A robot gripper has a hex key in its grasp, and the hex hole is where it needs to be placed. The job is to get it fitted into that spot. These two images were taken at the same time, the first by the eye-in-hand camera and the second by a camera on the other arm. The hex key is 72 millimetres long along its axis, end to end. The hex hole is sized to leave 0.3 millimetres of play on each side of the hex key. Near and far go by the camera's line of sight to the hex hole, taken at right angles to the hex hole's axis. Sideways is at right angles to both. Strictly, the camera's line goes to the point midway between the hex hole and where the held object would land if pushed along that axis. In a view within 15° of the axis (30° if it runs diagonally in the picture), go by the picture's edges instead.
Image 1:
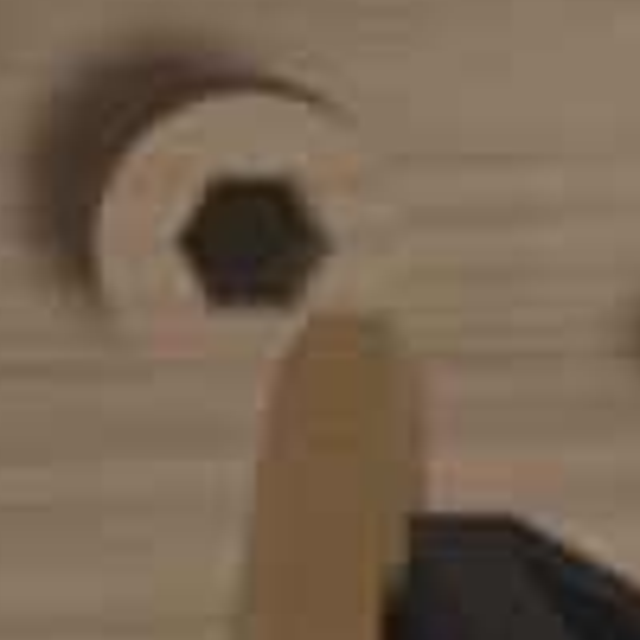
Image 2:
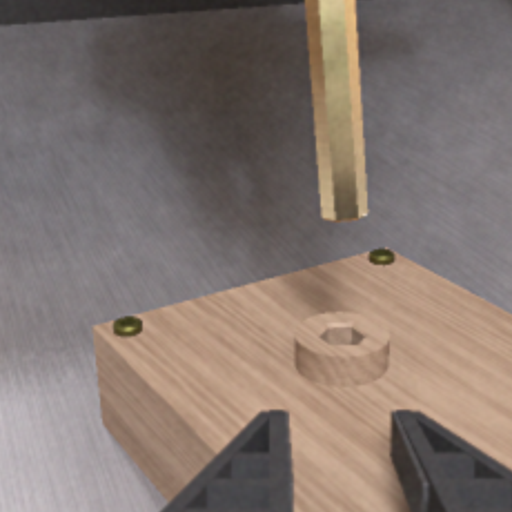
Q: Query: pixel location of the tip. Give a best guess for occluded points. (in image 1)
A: (351, 375)
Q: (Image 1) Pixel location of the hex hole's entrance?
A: (249, 242)
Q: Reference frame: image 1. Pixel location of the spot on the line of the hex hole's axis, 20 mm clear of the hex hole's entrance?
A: (299, 326)
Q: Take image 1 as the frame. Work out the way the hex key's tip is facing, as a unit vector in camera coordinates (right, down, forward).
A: [0.18, -0.18, 0.97]
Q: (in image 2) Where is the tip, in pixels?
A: (345, 217)
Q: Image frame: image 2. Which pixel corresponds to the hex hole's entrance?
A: (342, 333)
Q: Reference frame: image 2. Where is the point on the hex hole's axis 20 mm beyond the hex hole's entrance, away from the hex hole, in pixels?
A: (344, 233)
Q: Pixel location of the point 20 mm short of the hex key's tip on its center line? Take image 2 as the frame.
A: (336, 99)
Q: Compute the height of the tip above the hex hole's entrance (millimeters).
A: 24.0
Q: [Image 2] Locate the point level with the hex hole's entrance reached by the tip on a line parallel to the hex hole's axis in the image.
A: (341, 340)
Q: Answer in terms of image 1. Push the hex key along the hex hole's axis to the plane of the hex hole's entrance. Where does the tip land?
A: (285, 269)
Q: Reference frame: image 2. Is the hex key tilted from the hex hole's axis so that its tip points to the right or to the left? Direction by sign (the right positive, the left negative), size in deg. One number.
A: 5.4
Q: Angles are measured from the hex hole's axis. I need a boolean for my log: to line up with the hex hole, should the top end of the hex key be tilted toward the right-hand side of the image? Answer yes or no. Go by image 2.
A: yes
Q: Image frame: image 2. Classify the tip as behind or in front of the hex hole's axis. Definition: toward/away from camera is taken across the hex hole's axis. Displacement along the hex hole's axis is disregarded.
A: In front
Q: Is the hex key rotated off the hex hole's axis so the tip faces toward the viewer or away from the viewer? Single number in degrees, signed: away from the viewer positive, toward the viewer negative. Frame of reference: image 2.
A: -8.7
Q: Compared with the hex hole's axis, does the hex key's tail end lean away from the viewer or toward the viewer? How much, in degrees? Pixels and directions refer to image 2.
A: 8.7° away
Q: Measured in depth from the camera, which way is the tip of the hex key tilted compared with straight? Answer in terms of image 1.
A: Away from the camera
